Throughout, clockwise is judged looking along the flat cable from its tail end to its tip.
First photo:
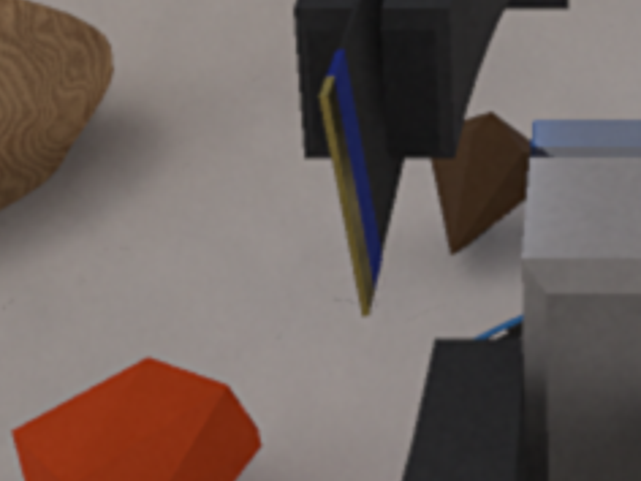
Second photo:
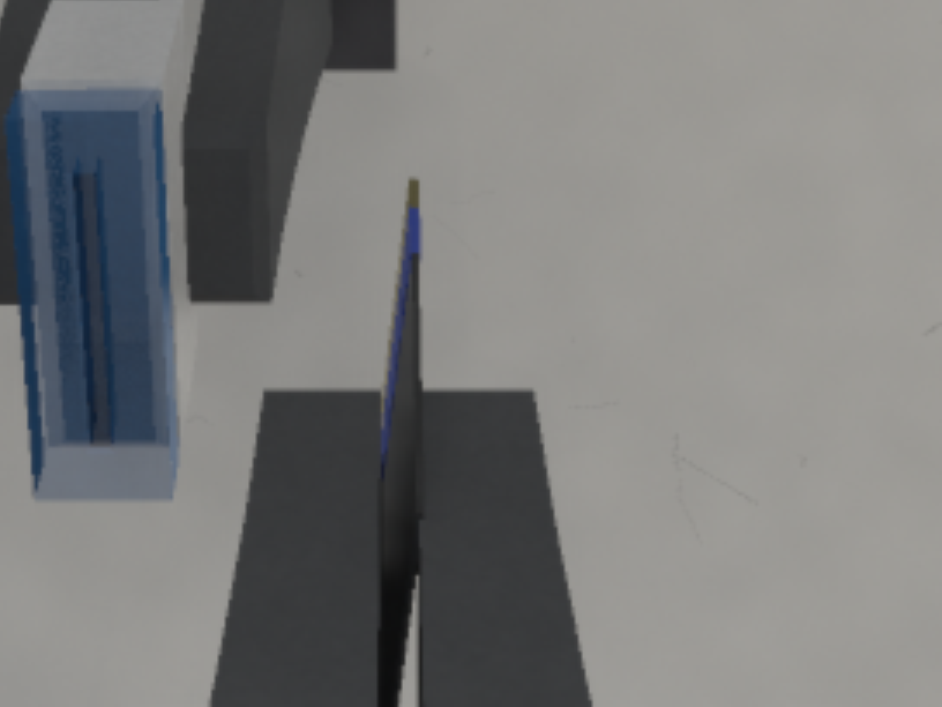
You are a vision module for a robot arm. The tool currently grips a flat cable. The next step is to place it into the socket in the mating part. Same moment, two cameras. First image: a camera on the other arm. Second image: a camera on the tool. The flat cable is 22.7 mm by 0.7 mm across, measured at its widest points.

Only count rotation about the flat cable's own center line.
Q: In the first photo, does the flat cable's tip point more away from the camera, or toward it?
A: Toward
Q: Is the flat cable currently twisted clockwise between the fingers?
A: Yes
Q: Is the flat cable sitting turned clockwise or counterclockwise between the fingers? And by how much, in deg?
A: Clockwise, 6.5°
